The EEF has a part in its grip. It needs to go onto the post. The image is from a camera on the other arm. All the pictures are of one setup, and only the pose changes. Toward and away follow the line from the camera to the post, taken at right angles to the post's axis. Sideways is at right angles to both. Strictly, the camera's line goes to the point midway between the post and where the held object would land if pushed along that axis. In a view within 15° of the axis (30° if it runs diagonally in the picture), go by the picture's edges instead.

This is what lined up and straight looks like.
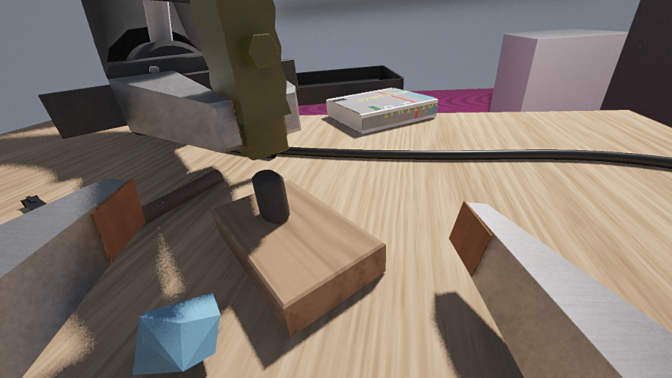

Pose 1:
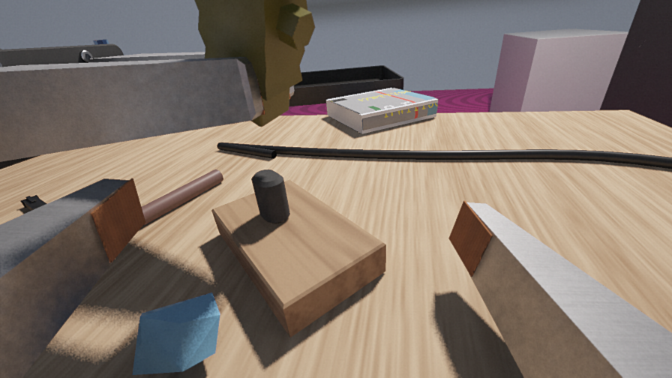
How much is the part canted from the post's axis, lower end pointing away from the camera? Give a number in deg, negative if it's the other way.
26.2
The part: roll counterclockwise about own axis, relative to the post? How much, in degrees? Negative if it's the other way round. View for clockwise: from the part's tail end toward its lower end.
18.8
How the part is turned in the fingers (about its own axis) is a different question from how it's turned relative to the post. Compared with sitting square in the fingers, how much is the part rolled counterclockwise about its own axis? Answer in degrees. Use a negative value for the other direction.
-19.2
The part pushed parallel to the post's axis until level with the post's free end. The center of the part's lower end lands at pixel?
[269, 172]

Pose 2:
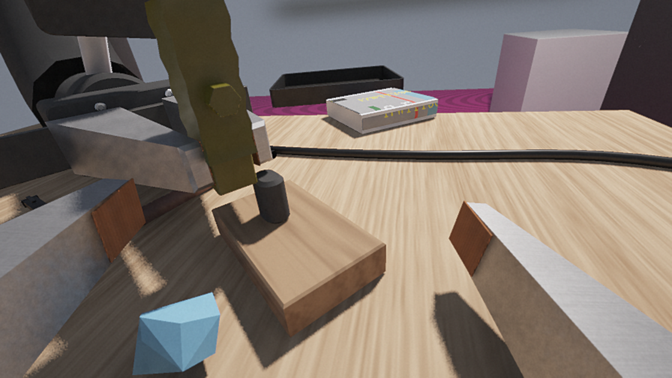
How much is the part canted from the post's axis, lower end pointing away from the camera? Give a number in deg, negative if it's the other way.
2.4
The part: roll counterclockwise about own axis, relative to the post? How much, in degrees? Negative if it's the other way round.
0.1
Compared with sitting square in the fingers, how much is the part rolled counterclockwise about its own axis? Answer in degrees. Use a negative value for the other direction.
-11.3
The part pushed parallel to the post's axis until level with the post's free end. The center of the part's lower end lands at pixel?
[230, 181]

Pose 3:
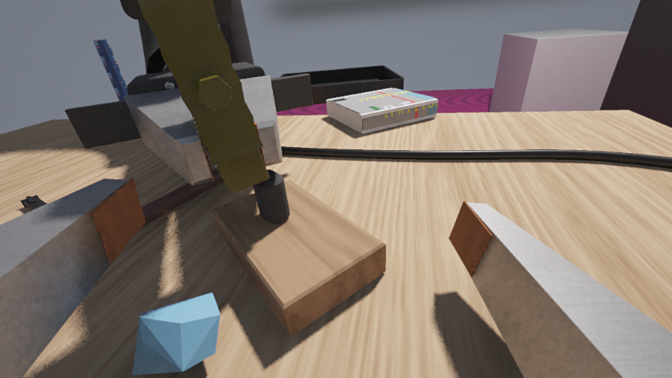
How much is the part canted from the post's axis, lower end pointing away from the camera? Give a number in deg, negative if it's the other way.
0.0
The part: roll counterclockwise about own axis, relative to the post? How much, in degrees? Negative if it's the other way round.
-9.2
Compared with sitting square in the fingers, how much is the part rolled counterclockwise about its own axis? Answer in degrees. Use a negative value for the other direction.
1.1
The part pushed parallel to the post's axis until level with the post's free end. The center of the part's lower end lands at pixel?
[246, 182]

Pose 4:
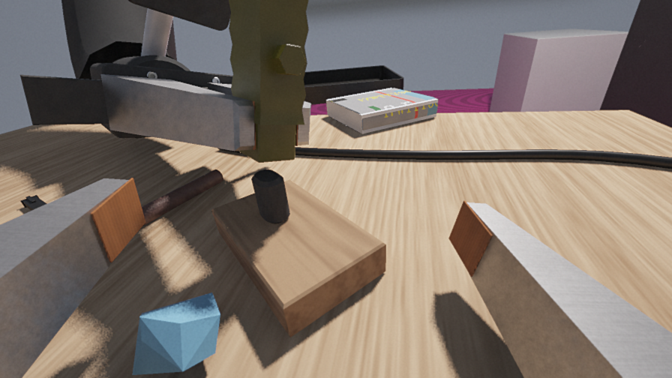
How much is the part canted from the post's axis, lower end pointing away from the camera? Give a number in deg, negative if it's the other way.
-7.9
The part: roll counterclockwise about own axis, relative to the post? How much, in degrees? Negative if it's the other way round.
0.3
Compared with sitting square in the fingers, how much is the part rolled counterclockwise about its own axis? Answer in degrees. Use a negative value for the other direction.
-7.0
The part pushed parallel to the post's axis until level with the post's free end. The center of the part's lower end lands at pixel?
[270, 174]

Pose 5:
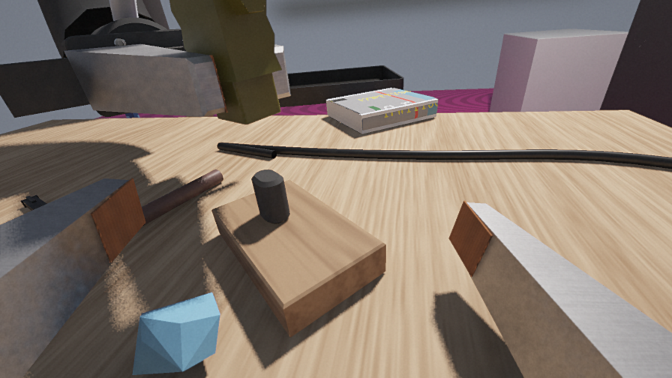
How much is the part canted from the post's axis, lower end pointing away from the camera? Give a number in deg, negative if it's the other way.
0.4
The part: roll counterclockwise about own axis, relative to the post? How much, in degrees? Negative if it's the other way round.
10.7
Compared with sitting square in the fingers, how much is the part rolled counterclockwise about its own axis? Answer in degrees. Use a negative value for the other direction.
5.5
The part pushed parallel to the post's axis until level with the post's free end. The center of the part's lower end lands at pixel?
[263, 176]

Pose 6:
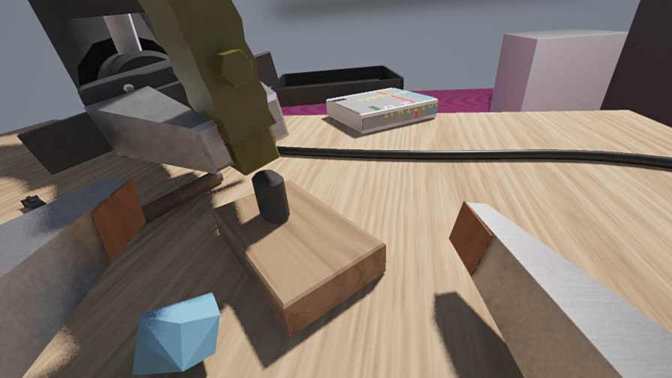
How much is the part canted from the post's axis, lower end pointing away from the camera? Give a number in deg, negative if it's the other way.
3.0
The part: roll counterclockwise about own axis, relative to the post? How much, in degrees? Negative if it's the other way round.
3.9
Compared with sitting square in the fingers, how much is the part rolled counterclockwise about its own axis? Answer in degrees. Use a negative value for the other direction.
0.0
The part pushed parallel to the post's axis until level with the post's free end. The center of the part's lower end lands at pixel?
[256, 179]

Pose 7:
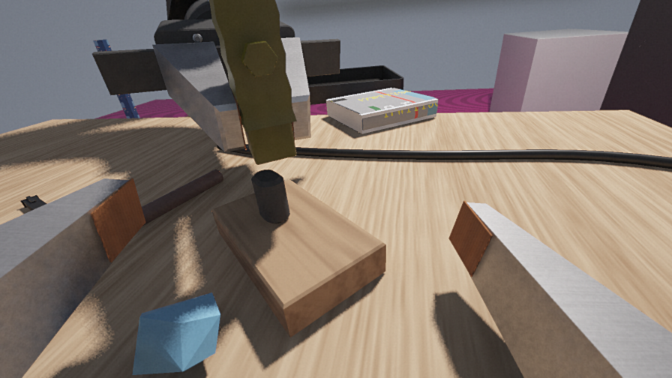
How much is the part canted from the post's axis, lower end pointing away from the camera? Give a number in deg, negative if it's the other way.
1.2
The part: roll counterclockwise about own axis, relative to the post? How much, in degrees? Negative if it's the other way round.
-14.8
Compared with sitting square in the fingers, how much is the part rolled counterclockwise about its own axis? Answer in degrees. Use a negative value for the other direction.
-0.1
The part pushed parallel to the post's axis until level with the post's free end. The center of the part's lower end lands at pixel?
[276, 174]
